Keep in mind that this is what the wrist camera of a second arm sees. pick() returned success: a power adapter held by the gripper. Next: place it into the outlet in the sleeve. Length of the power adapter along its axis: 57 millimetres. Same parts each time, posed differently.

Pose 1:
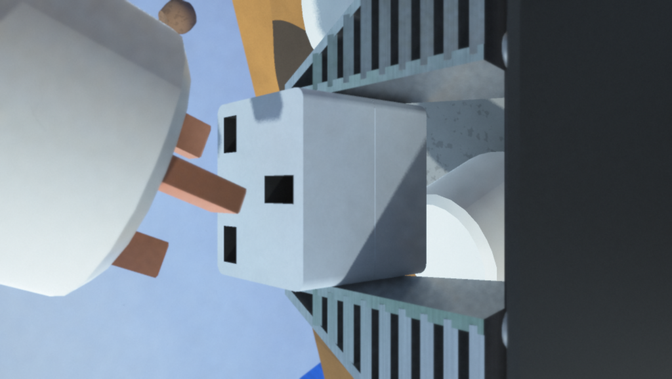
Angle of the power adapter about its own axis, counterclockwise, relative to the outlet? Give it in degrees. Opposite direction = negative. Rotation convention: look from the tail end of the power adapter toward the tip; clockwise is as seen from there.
0

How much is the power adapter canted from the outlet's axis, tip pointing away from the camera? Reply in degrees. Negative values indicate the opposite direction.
1

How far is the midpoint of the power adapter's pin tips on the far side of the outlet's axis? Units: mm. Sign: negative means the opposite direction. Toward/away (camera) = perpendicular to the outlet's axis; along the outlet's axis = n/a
-5

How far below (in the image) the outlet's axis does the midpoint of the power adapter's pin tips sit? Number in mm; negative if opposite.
2
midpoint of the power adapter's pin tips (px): (207, 201)
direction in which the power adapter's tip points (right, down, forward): [0.70, 0.37, 0.61]

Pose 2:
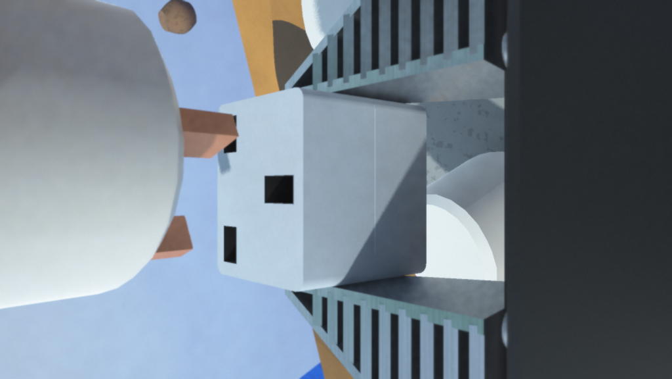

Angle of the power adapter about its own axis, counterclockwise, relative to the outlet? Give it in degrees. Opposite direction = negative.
24

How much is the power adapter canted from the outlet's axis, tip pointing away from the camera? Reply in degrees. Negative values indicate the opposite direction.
9

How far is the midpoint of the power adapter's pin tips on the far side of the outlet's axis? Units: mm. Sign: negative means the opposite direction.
0

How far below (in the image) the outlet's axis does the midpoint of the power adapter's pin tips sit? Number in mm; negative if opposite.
-6
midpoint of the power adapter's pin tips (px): (198, 157)
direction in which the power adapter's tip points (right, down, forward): [0.65, 0.00, 0.76]

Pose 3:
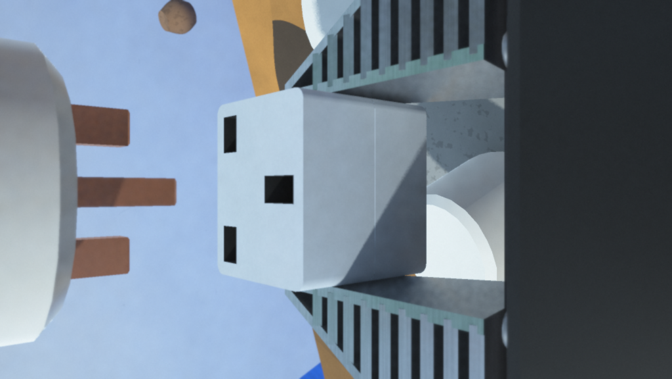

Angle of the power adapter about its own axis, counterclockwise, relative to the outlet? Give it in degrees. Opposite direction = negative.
0

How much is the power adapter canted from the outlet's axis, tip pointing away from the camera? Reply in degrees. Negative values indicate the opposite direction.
0

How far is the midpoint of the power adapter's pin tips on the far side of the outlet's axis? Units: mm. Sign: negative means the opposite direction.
0

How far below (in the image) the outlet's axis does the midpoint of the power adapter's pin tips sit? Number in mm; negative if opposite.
0
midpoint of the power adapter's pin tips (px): (147, 191)
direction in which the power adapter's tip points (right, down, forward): [0.76, 0.00, 0.64]

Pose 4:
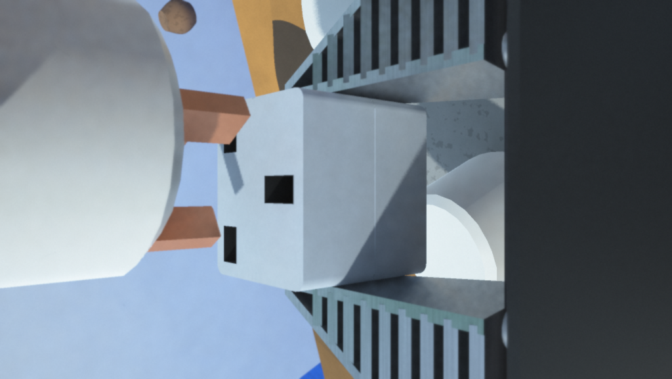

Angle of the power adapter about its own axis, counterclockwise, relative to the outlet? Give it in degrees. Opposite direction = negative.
31

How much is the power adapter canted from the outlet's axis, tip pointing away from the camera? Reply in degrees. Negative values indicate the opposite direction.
0

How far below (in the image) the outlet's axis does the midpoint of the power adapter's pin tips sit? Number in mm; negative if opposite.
-8
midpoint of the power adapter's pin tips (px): (220, 146)
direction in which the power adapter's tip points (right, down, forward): [0.76, 0.00, 0.65]

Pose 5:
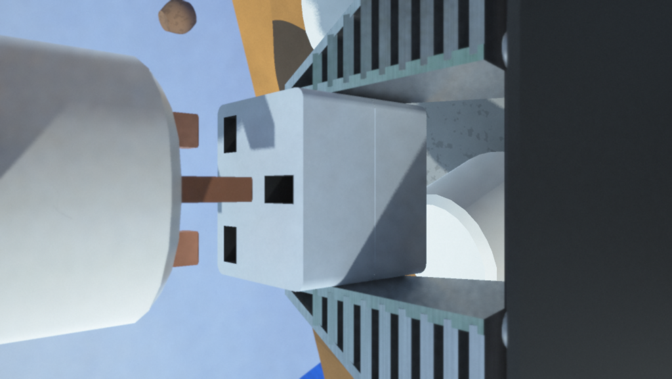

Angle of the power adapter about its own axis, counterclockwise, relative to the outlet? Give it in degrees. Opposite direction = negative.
0

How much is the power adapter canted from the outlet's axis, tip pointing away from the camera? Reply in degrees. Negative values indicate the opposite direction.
0

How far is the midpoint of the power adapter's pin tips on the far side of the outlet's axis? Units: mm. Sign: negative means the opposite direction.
0

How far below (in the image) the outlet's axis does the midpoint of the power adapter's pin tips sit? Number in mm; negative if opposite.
0
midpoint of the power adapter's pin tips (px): (219, 189)
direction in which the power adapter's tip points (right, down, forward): [0.76, 0.00, 0.65]

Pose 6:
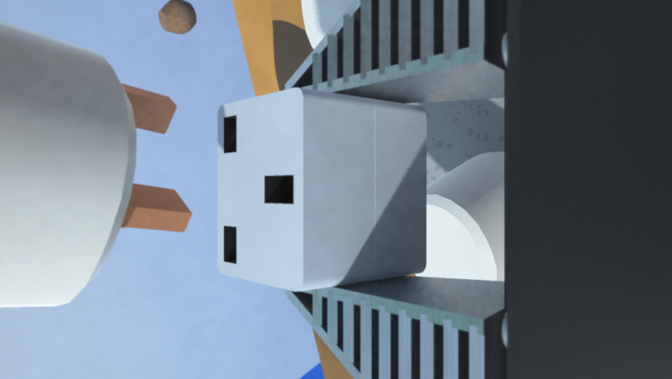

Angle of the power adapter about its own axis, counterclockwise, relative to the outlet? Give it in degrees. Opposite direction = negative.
-31

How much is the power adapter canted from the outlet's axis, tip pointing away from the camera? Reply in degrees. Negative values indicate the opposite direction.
6

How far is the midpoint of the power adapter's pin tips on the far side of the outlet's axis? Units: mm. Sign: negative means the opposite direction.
12

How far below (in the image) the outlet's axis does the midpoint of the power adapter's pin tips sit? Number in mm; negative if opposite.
0
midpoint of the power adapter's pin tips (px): (165, 189)
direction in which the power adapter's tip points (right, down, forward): [0.69, 0.13, 0.72]
